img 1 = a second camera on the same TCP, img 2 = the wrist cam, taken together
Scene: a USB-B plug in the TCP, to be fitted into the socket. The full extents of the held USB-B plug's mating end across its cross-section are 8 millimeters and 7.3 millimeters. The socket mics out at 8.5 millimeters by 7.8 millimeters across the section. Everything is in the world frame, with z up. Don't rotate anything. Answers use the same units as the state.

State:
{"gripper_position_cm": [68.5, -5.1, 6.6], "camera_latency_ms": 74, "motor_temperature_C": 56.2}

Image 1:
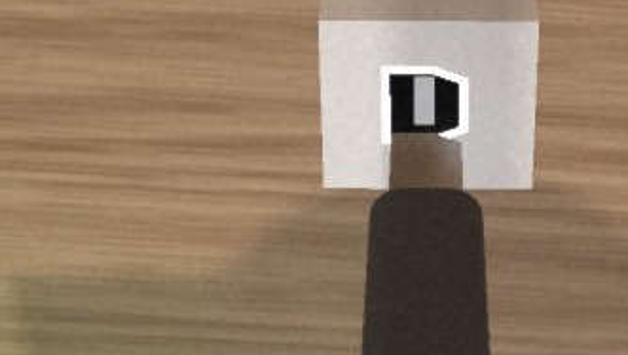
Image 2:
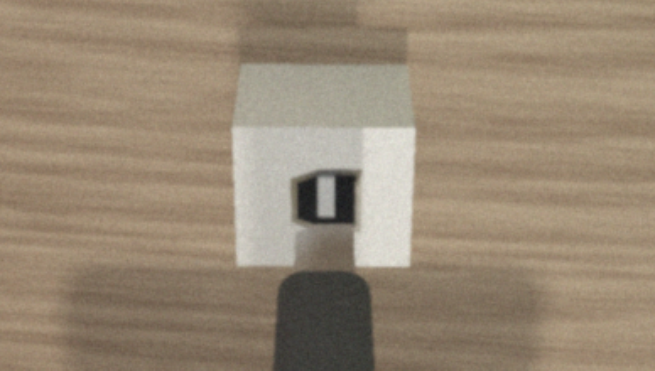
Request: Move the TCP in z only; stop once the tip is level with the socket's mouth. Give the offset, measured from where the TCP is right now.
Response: [0.0, 0.0, -1.0]
